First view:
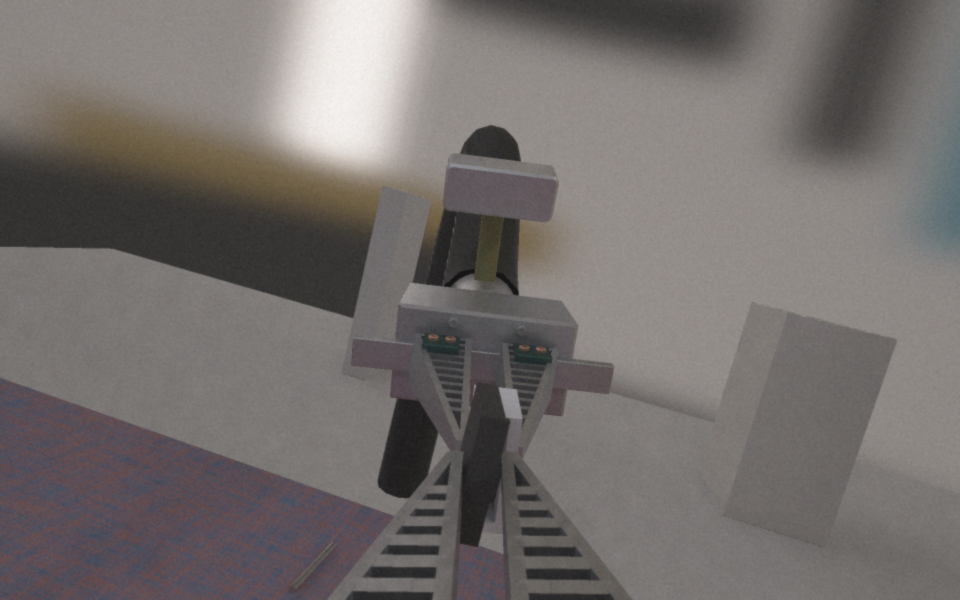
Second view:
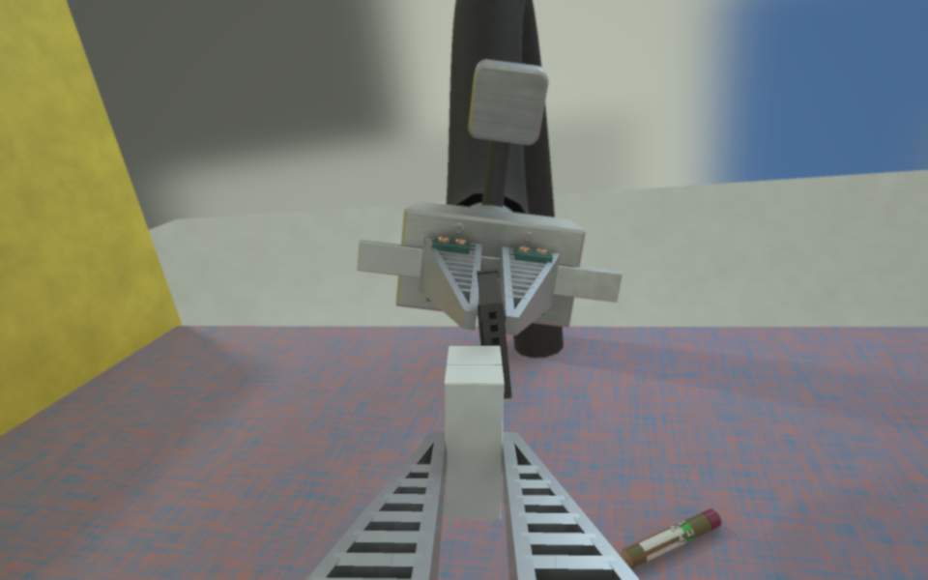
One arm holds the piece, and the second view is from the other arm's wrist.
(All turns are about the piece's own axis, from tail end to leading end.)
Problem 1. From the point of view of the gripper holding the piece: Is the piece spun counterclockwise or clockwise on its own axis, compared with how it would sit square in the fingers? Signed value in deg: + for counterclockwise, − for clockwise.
-13
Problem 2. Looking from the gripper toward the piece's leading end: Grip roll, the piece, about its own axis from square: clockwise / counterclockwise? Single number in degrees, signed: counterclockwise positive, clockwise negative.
-13
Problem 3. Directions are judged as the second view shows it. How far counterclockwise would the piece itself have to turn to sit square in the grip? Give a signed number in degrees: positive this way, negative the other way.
-13
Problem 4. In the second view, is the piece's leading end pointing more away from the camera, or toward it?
Toward
